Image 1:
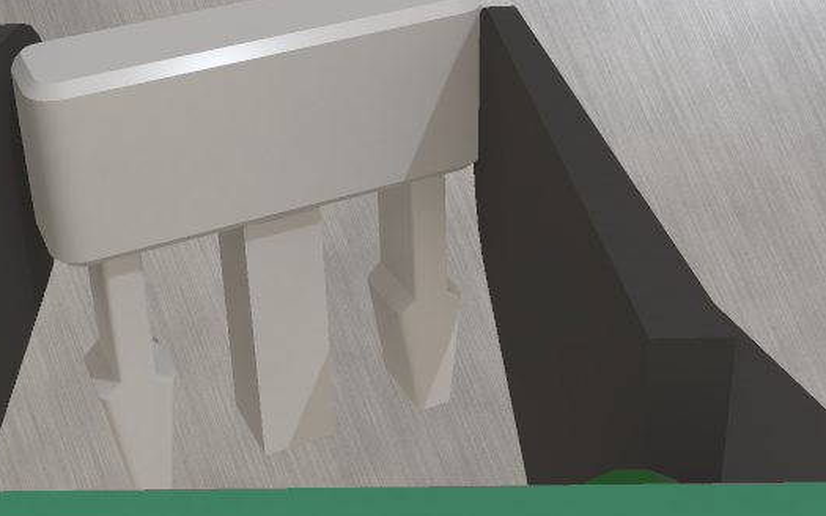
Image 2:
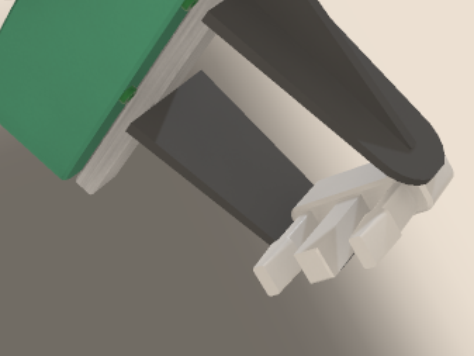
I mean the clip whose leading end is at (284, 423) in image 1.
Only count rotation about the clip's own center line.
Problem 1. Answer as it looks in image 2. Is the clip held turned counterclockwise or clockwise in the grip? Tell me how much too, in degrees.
Clockwise, 23°

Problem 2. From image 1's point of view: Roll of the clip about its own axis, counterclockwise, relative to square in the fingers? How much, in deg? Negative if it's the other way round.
23

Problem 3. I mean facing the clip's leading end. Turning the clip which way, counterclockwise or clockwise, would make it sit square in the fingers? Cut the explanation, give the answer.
Counterclockwise
